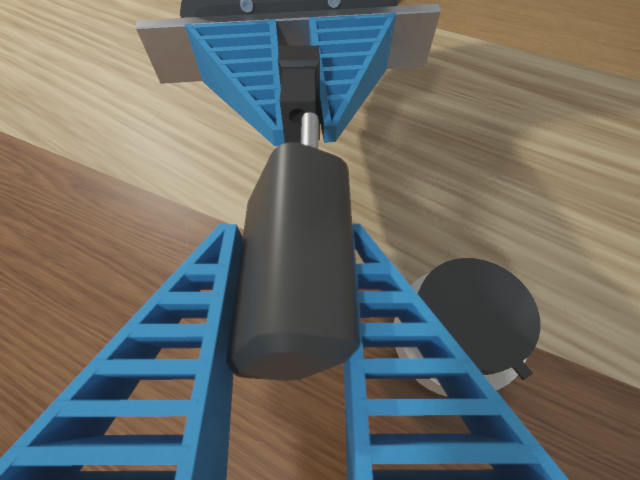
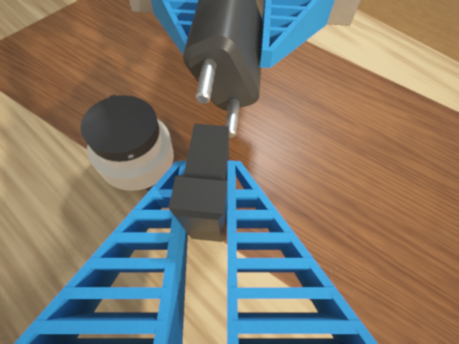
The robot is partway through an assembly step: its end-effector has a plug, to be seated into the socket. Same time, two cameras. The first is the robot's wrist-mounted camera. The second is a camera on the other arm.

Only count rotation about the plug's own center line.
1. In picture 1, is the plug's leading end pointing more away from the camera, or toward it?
away

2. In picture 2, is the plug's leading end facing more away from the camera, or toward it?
toward

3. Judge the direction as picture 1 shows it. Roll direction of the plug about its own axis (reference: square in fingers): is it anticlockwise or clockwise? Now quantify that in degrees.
clockwise, 26.0°
